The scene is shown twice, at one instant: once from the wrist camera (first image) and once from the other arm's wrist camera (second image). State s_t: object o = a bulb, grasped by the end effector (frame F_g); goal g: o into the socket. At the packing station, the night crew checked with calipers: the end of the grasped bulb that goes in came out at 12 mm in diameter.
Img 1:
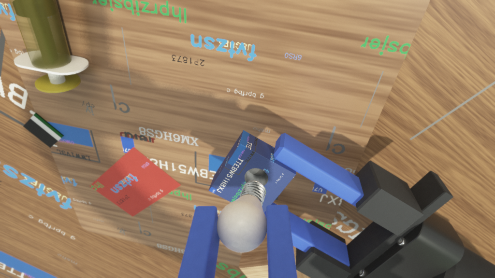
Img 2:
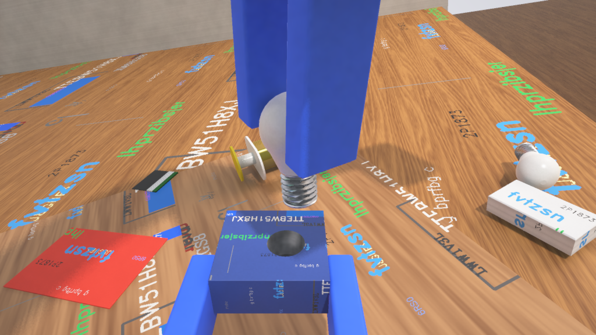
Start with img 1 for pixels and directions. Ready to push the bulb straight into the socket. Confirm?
Not yet. Swing the bulb's back end 7 deg to the right, pivoting on its leading end. Move the bulb 5.4 mm away from the viewer. Then push it straight in.
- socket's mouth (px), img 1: x=256, y=178
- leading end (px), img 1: x=254, y=189
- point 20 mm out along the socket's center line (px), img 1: x=252, y=201
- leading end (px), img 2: x=300, y=199
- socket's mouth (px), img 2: x=285, y=242
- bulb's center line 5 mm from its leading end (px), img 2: x=299, y=186
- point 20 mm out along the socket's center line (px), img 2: x=284, y=196
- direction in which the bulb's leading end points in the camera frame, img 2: [0.06, 0.90, 0.42]
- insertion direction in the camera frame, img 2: [0.00, 0.86, 0.52]
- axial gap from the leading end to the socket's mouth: 17.3 mm
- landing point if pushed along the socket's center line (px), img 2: x=300, y=238
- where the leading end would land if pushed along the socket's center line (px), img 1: x=257, y=170
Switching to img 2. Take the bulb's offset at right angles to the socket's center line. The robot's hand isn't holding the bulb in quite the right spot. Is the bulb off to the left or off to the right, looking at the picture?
It's off to the right.
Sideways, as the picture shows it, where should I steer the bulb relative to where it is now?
Further left
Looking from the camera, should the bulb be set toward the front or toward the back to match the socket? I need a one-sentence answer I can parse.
It should be set toward the front.
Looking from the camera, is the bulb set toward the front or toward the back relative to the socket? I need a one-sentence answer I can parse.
It is set toward the back.
